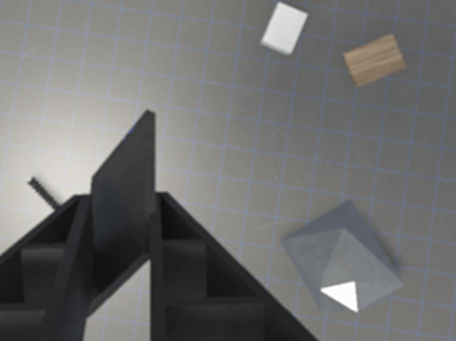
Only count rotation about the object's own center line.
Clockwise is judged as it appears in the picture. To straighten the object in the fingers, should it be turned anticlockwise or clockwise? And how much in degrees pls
anticlockwise, 31°

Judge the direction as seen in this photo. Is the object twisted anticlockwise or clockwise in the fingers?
clockwise
